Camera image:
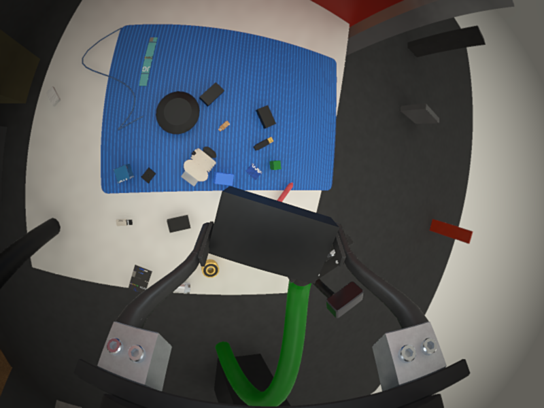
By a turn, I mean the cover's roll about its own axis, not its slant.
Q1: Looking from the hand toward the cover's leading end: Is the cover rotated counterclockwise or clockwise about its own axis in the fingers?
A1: Clockwise
